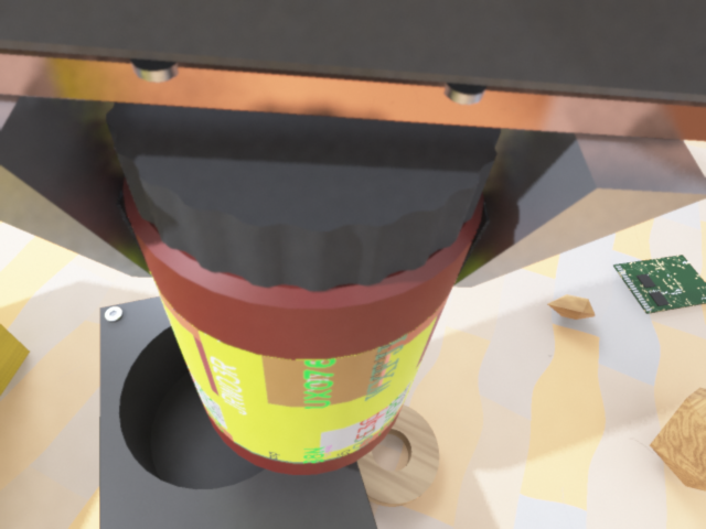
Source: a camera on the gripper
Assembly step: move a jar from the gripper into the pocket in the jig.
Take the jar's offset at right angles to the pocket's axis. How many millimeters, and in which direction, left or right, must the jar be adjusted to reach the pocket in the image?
29.9 mm, left
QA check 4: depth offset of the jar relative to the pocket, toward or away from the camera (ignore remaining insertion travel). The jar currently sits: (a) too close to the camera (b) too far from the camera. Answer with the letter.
a
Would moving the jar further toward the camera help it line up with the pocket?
No
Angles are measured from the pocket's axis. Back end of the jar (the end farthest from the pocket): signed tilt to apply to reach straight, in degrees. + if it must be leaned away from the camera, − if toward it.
-4°
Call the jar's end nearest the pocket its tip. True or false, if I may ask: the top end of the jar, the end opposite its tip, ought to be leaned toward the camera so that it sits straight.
True
